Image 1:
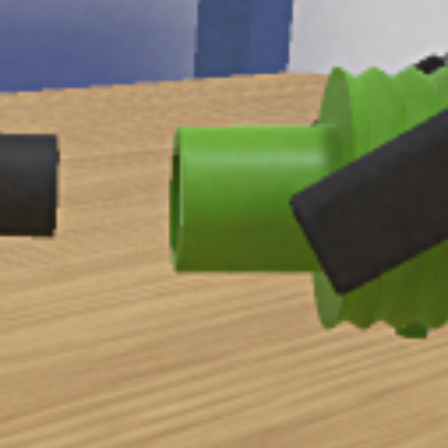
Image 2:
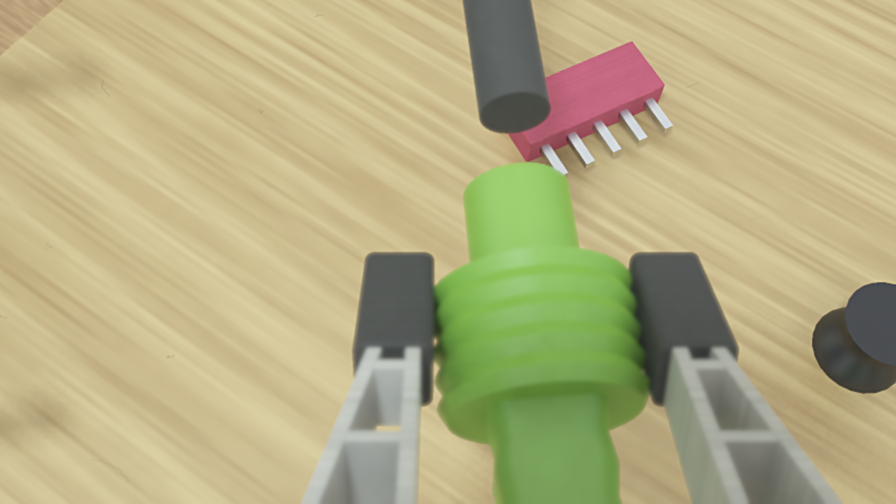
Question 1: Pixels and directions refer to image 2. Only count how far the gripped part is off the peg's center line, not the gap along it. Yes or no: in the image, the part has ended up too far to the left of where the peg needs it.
Yes
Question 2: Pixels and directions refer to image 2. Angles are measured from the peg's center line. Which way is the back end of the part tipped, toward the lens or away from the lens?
Toward the lens
